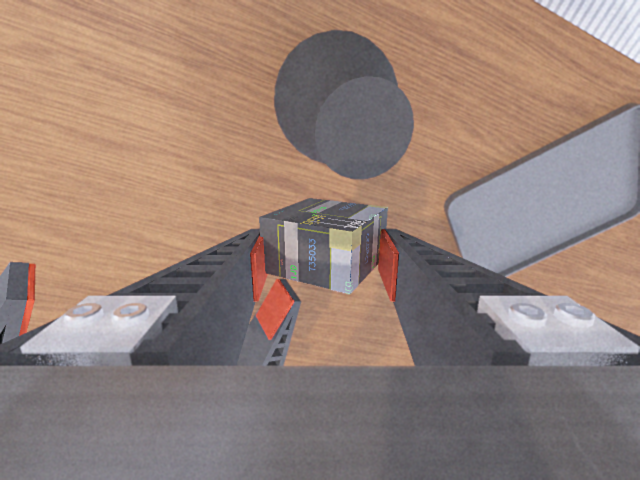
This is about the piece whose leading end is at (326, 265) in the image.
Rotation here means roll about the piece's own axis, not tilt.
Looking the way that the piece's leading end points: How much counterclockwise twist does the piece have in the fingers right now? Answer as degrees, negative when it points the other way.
-28
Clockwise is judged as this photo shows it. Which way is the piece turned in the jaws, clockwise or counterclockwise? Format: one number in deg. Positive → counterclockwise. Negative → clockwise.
-28
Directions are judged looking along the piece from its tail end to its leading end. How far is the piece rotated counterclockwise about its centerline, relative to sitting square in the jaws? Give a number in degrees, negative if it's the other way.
-28
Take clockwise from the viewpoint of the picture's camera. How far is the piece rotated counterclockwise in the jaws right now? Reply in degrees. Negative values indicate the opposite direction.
-28
